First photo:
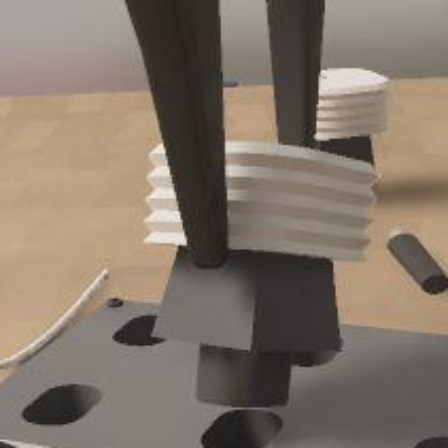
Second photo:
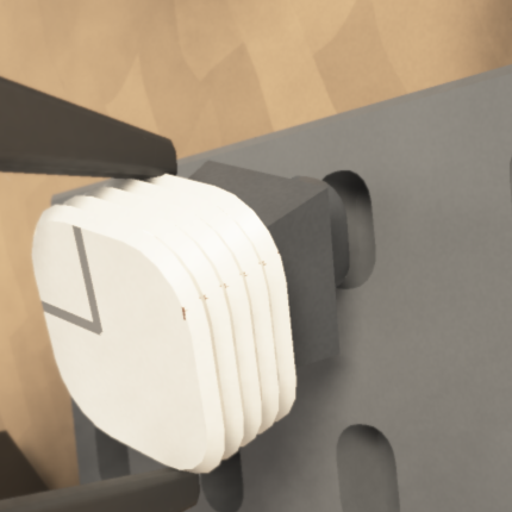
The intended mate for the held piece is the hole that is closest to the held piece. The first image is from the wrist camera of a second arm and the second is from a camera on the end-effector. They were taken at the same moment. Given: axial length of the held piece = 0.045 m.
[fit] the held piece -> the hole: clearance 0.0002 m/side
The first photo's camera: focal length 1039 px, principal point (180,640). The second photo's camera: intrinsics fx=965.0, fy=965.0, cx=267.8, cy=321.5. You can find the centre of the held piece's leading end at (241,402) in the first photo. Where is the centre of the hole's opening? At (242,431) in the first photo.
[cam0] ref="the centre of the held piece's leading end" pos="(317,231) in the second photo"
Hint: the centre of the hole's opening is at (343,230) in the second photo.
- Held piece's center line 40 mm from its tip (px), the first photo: (263,183)
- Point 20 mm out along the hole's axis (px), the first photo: (240,335)
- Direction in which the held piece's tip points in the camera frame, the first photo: [-0.08, 0.94, 0.33]
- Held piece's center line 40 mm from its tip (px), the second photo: (141,333)
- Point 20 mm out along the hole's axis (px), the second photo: (256,234)
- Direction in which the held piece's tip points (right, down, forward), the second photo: [0.66, -0.42, 0.62]
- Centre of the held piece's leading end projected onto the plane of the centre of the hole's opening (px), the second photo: (343,230)
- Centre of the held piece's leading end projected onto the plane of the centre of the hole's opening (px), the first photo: (242,431)
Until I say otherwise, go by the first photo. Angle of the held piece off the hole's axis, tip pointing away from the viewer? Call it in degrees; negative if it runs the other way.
-18.8
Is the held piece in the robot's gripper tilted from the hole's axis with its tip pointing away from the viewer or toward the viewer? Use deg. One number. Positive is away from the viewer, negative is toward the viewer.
-18.8
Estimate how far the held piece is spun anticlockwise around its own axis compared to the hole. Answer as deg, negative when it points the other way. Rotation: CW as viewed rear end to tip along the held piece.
-19.7
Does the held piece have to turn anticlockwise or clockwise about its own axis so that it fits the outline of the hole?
Anticlockwise
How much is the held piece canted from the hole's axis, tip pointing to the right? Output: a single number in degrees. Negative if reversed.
-6.5
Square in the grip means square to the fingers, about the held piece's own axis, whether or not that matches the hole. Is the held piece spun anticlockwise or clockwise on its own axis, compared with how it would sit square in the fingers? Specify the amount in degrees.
Clockwise, 19.6°
